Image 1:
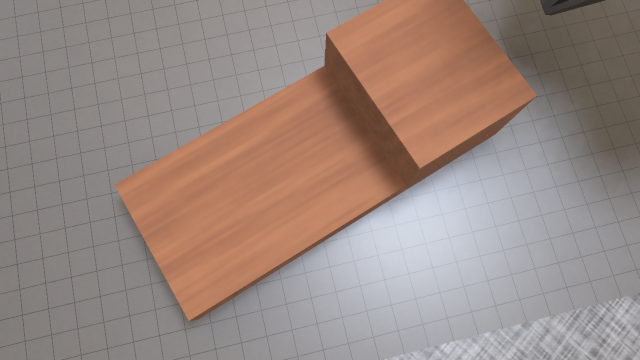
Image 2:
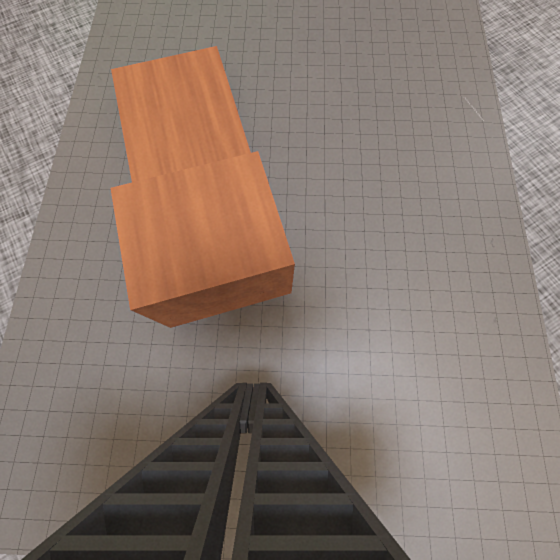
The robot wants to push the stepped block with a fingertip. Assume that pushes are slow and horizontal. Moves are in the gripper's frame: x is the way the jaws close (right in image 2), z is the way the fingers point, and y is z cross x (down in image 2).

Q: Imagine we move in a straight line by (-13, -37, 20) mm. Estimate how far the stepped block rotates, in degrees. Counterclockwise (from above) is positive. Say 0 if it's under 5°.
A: 0

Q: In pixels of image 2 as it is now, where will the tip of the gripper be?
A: (223, 275)

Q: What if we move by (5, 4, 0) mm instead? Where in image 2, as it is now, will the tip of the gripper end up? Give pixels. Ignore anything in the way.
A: (268, 398)

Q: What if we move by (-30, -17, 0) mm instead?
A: (165, 344)

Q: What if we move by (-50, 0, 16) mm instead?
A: (134, 367)
